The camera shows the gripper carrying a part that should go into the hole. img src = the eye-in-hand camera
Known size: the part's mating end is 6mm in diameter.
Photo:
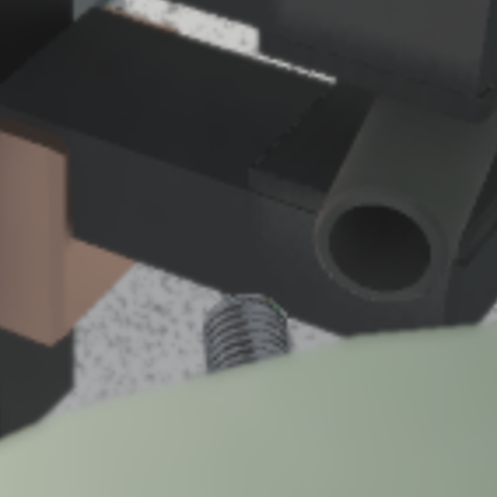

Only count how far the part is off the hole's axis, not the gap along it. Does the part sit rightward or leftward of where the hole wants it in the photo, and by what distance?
Leftward, 6.1 mm
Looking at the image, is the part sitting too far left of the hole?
Yes
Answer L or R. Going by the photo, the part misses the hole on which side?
L
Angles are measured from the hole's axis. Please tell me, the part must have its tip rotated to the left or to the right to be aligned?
To the right.
